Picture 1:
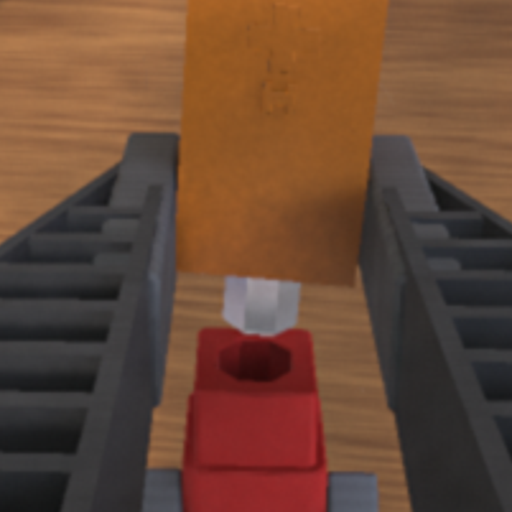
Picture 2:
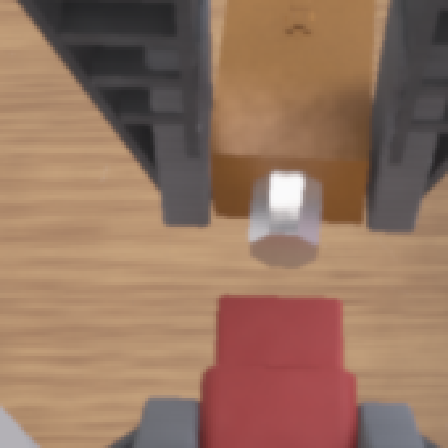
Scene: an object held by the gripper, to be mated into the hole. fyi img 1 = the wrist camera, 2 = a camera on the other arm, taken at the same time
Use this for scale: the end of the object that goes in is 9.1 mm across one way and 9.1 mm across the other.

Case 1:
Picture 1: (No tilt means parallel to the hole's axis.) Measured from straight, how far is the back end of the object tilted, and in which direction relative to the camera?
2°, toward the camera
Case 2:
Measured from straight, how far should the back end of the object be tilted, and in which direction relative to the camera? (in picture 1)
2°, away from the camera
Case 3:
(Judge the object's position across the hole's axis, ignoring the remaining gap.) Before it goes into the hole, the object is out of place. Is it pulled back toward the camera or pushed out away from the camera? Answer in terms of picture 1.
Pulled back
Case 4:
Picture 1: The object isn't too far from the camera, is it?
No, it isn't.
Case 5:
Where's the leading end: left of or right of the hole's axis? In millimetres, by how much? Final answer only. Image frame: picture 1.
right, 0.5 mm
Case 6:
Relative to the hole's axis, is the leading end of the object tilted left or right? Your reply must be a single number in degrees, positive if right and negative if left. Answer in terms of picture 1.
-3
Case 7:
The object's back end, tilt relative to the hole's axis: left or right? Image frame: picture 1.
right
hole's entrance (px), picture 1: x=255, y=358
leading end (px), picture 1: x=259, y=314
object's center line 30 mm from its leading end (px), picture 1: x=278, y=92
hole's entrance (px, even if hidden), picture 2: x=278, y=325
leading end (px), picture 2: x=283, y=251
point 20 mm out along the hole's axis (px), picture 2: x=279, y=201
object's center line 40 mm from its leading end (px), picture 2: x=301, y=21
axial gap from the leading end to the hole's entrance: 9.0 mm
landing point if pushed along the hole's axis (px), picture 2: x=282, y=310
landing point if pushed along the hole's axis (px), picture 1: x=259, y=376
